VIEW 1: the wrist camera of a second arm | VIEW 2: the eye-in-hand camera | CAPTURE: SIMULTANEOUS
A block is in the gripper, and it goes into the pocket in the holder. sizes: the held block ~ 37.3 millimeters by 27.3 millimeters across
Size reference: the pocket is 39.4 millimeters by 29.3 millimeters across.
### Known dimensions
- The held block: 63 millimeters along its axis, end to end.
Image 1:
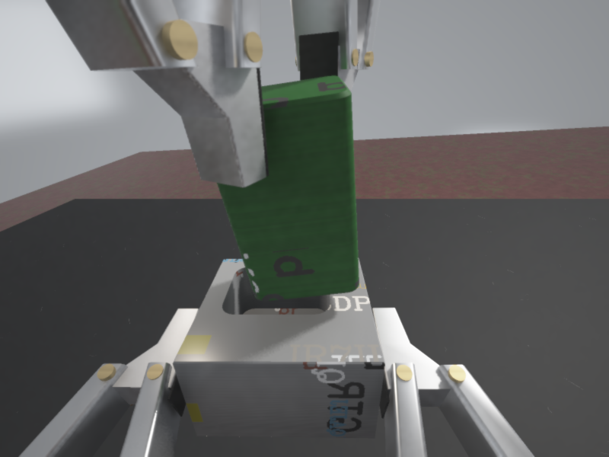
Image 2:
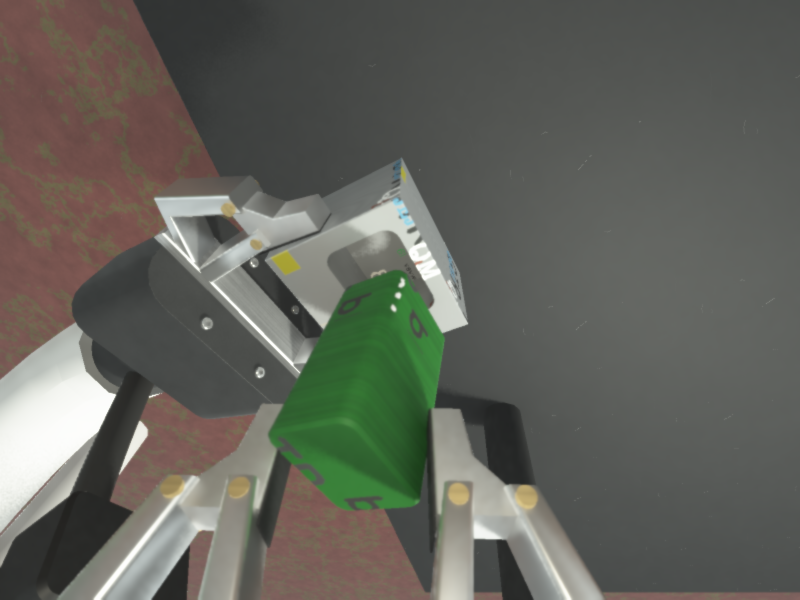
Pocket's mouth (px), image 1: (278, 287)
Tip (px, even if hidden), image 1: (306, 271)
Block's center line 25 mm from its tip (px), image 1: (296, 216)
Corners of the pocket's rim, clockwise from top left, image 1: (237, 266), (327, 265), (330, 314), (218, 314)
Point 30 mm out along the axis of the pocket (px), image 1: (272, 218)
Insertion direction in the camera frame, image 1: [0.03, 0.89, 0.45]
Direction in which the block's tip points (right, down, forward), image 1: [0.13, 0.81, 0.57]
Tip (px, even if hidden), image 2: (395, 315)
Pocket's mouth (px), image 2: (382, 282)
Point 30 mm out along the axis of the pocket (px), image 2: (377, 338)
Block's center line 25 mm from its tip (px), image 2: (380, 362)
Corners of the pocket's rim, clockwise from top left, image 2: (321, 257), (392, 225), (439, 305), (374, 329)
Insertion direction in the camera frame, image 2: [0.02, -0.62, 0.78]
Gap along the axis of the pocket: 7.6 mm
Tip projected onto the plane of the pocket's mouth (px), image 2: (396, 303)
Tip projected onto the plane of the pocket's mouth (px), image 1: (306, 287)
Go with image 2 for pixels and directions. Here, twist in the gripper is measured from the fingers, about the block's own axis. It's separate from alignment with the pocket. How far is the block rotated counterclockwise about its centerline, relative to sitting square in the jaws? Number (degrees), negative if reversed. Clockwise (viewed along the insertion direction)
29
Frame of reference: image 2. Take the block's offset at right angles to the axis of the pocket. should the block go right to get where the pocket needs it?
no
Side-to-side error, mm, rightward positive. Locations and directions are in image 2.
5.8 mm
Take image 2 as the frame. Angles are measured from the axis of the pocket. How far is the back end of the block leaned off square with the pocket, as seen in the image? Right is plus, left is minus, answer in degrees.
-10°
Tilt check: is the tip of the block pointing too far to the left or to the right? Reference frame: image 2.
right
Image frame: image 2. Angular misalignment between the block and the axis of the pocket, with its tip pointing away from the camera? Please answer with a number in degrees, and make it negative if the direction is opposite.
1
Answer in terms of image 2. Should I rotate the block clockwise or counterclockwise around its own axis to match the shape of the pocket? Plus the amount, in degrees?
2° clockwise
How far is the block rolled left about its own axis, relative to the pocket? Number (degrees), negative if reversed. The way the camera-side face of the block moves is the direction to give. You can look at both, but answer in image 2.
2
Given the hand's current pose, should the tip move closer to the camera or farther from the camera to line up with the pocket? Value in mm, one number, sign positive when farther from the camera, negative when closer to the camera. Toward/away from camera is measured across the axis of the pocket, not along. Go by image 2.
-9.4
